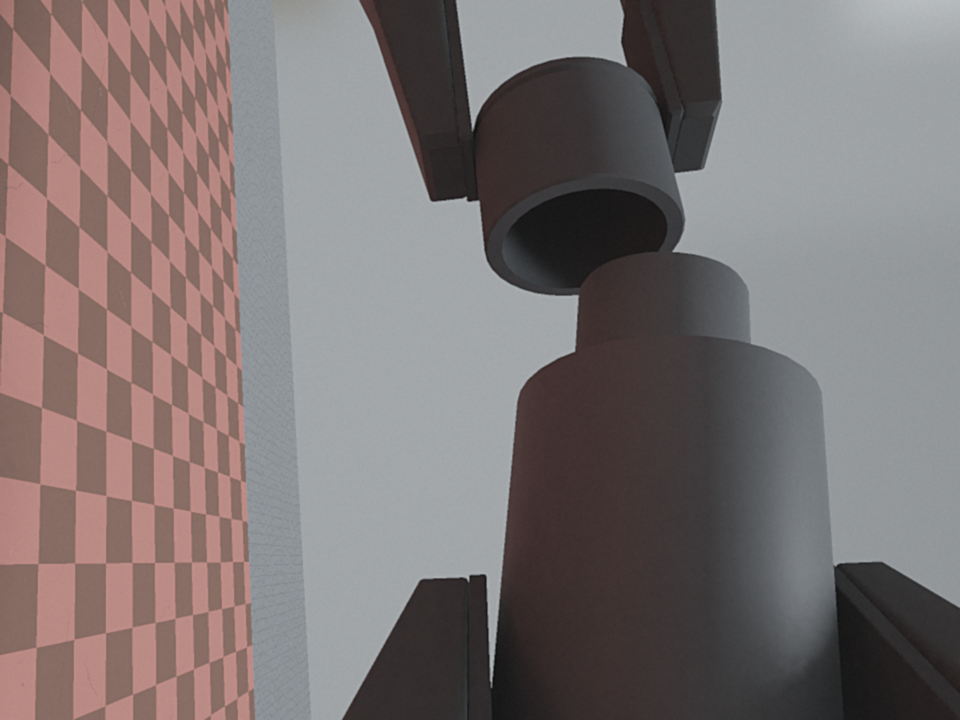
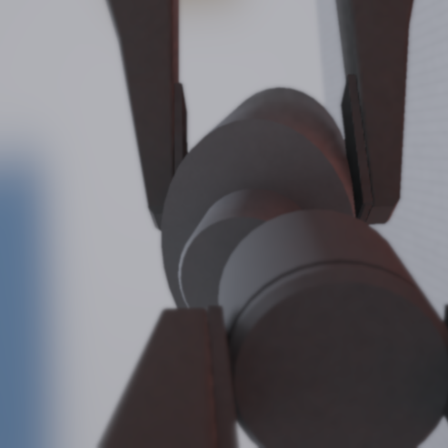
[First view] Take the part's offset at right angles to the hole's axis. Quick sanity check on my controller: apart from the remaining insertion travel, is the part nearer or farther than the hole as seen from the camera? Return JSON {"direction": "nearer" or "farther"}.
{"direction": "farther"}
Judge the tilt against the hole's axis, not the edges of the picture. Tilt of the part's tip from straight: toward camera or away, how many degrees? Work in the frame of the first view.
Toward, 2°
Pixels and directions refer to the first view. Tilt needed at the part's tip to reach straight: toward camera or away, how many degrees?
Away, 2°
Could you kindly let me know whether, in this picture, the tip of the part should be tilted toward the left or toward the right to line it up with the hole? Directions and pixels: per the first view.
The tip should be tilted toward the left.
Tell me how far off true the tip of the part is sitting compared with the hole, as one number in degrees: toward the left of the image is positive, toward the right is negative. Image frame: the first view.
-11°
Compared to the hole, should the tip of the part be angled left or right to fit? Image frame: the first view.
Left.
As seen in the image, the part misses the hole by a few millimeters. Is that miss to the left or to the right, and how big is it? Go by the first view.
To the right, 10 mm
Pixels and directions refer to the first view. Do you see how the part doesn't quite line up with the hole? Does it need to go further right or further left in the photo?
It needs to go further left.
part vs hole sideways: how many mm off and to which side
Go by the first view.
10 mm, right
